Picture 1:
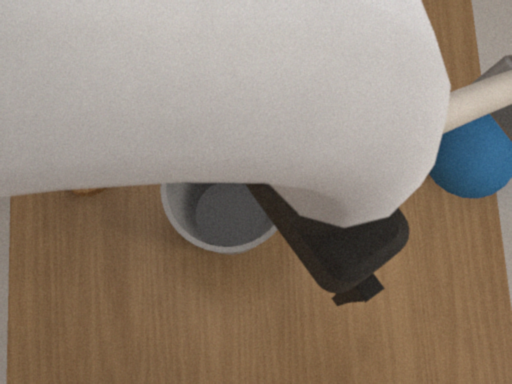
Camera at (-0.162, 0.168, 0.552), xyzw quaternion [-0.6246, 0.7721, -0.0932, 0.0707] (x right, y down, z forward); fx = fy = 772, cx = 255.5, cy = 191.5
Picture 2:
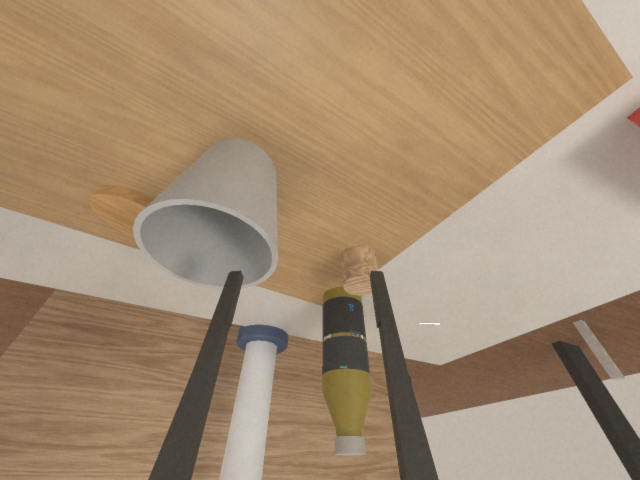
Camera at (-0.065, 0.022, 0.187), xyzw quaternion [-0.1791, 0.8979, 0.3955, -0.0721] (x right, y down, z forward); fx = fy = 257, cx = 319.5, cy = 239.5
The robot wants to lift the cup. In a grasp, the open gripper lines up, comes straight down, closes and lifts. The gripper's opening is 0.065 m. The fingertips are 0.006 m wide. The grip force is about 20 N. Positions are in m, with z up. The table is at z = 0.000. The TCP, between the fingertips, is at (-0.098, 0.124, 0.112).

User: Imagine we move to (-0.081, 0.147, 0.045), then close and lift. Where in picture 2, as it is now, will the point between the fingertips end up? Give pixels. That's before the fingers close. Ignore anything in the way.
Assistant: (277, 209)

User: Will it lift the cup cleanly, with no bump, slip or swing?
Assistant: Yes

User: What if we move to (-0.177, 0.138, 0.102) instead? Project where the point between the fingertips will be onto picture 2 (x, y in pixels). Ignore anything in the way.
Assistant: (413, 299)

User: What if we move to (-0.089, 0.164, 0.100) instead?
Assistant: (271, 287)

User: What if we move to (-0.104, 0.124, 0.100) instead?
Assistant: (317, 258)

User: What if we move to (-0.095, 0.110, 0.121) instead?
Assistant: (310, 271)
